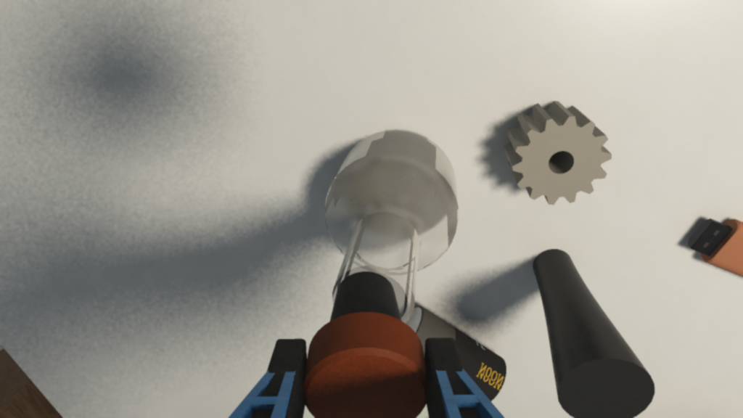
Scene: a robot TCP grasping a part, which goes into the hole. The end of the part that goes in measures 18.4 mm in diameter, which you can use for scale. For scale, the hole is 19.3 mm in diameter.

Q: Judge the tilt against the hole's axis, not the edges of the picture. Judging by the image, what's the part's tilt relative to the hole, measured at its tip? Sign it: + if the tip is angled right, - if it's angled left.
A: -9°
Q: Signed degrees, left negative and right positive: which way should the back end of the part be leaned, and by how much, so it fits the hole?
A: -9°
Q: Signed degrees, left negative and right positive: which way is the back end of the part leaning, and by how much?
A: +9°
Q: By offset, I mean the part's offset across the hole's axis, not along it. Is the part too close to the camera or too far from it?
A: Too close
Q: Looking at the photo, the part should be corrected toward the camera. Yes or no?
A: No
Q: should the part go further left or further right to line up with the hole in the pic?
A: further right
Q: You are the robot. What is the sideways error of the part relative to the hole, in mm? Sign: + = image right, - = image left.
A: -2.3 mm
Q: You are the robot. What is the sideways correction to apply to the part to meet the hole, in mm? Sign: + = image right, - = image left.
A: +2.3 mm
